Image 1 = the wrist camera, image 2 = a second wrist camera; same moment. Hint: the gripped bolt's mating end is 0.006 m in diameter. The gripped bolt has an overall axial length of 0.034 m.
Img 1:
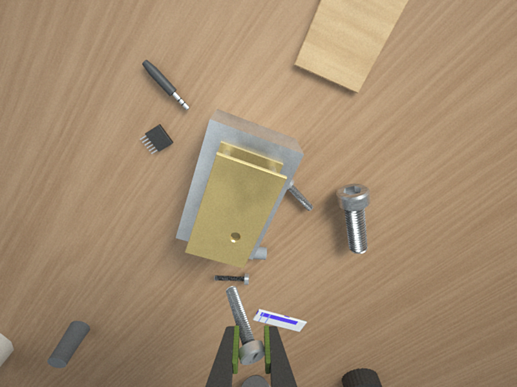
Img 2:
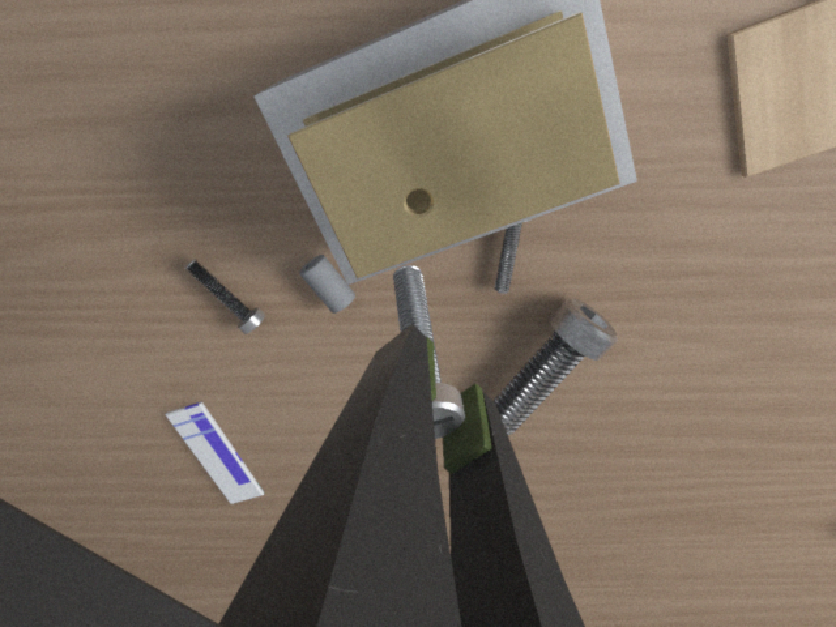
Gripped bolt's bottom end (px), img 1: (231, 289)
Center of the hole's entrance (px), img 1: (235, 237)
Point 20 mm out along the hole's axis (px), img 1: (233, 258)
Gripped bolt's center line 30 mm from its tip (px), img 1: (250, 348)
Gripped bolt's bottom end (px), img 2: (407, 275)
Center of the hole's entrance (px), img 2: (418, 202)
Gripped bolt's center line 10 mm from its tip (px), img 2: (413, 312)
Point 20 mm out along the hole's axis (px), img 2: (418, 230)
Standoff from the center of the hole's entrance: 4.0 cm
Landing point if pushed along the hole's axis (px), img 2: (409, 211)
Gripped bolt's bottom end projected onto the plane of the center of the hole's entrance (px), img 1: (235, 241)

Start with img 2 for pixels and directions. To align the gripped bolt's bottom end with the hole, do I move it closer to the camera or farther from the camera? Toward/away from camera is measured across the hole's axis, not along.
Closer

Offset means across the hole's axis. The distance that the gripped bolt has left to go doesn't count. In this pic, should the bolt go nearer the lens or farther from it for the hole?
Nearer

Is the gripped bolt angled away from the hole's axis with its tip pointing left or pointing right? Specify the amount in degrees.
Left, 7°

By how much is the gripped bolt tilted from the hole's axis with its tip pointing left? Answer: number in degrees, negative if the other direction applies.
7

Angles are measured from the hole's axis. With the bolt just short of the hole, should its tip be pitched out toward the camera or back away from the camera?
Back away from the camera

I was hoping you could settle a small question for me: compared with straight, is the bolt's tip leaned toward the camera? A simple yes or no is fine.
Yes

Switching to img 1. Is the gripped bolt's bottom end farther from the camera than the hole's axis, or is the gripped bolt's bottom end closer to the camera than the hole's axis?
Farther

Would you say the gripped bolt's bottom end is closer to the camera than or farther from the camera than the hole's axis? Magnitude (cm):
Farther, 0.3 cm
